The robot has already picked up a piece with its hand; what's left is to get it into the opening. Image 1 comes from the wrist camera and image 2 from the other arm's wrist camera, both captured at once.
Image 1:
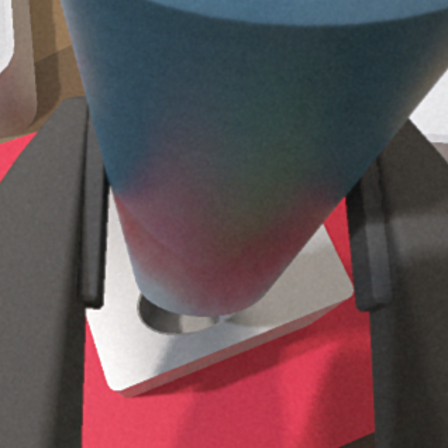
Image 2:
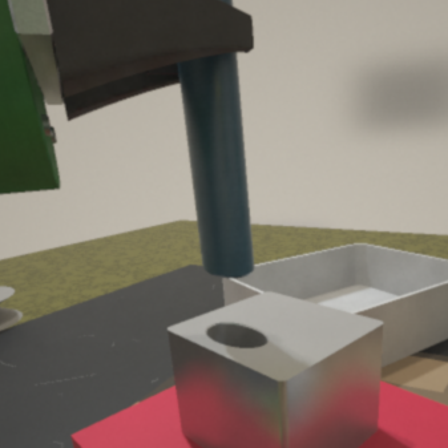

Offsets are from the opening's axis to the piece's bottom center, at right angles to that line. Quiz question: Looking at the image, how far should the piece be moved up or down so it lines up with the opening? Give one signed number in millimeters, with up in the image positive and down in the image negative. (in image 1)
+1.1 mm
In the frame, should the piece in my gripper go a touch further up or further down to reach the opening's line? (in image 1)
up
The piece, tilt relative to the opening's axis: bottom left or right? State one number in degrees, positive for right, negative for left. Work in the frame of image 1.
1
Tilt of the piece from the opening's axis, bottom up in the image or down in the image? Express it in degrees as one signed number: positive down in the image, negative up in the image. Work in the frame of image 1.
-1
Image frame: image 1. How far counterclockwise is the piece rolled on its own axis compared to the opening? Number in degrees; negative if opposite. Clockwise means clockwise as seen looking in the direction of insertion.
-21
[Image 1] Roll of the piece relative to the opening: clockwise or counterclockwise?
clockwise
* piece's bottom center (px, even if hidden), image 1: (203, 276)
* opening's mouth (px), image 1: (195, 293)
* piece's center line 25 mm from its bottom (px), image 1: (209, 251)
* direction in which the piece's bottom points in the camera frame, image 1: [-0.01, 0.41, 0.91]
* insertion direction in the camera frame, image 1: [-0.02, 0.42, 0.91]
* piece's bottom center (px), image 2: (228, 268)
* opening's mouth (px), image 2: (236, 334)
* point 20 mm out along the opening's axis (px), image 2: (232, 285)
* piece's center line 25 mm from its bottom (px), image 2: (220, 198)
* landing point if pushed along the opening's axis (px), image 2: (233, 335)
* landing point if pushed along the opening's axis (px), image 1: (197, 297)
